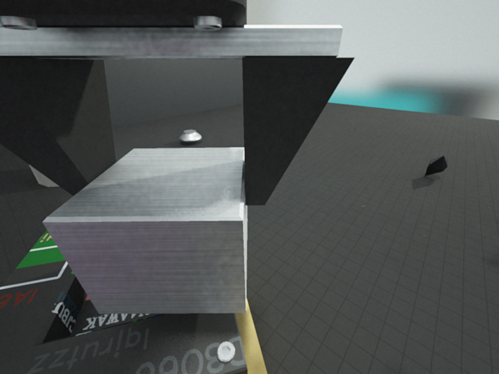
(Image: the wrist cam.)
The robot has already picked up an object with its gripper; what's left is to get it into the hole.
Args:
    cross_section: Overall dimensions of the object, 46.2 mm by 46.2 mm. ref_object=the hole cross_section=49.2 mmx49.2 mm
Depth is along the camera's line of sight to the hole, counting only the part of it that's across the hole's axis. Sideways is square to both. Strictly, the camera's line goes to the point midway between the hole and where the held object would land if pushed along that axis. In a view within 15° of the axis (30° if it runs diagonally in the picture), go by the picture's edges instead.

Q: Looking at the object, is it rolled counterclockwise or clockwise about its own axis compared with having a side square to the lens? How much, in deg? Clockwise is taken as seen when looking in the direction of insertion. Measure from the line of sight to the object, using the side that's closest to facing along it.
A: 22° clockwise
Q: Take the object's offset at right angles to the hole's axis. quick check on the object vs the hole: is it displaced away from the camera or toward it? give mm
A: toward the camera, 16.7 mm
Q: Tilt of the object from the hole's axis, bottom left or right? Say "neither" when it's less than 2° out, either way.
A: neither
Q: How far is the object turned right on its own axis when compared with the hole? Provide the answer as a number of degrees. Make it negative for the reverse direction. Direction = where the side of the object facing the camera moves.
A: -15
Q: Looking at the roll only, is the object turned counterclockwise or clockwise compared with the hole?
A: Clockwise
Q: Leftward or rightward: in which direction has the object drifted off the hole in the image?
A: Rightward
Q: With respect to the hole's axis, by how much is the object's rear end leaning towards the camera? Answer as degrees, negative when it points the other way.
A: 1
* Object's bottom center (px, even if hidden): (189, 257)
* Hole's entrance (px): (135, 266)
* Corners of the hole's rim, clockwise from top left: (91, 239), (190, 223), (194, 303), (40, 340)
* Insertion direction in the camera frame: [0.00, 0.87, 0.49]
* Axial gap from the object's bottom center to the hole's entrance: 9.9 mm
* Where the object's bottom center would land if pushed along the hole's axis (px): (192, 274)
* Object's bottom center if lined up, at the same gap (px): (129, 250)
